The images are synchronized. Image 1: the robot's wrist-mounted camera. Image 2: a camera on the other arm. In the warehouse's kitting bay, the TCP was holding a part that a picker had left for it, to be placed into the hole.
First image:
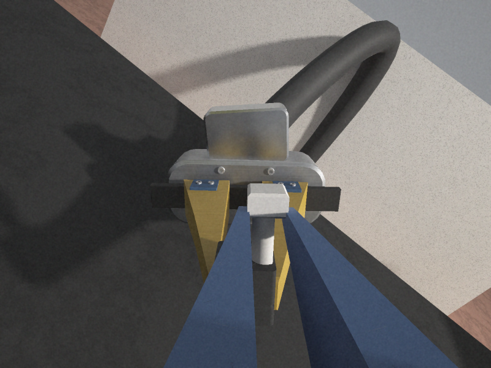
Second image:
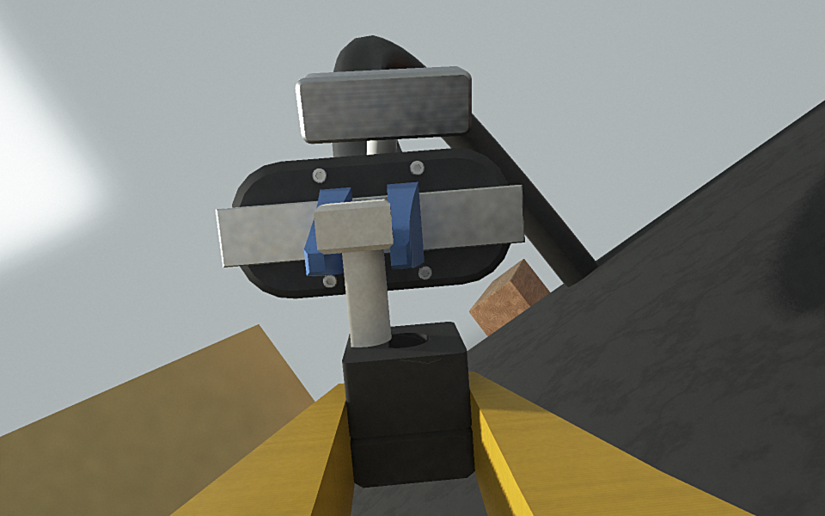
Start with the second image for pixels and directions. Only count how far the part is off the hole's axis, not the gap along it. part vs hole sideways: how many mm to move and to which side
7.1 mm, right

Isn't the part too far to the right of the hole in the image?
No

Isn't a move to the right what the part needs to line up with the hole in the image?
Yes

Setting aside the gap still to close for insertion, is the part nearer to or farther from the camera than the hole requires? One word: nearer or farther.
farther

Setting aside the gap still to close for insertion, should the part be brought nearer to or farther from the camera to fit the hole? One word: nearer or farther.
nearer

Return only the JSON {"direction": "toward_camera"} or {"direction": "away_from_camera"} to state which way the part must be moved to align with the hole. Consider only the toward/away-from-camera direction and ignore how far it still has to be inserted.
{"direction": "toward_camera"}
